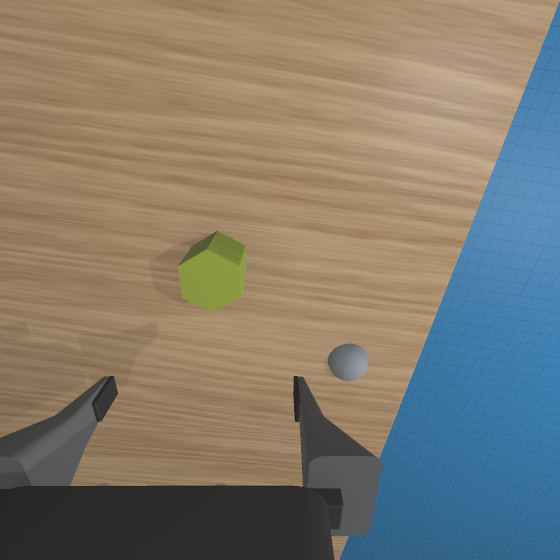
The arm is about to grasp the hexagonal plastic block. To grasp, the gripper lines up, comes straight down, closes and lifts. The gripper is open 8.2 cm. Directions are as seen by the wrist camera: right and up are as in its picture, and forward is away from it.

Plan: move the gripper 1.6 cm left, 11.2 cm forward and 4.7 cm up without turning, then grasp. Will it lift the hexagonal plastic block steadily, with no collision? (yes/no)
yes

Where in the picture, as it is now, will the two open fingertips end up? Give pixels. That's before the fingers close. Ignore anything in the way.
[164, 281] and [267, 281]

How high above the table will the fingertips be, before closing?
2.1 cm

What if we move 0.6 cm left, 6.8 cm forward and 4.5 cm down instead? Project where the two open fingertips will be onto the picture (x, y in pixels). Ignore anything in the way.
[157, 420] and [280, 420]

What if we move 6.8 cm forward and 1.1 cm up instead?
[166, 335] and [289, 336]

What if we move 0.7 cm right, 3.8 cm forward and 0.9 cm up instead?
[161, 348] and [303, 348]

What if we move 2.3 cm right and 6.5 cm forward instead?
[200, 353] and [324, 353]

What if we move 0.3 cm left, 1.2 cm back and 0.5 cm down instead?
[96, 405] and [287, 405]

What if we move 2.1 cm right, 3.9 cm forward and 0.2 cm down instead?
[185, 367] and [326, 367]

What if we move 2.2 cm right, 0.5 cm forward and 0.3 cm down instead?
[167, 387] and [338, 387]

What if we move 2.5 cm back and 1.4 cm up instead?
[85, 368] and [295, 368]
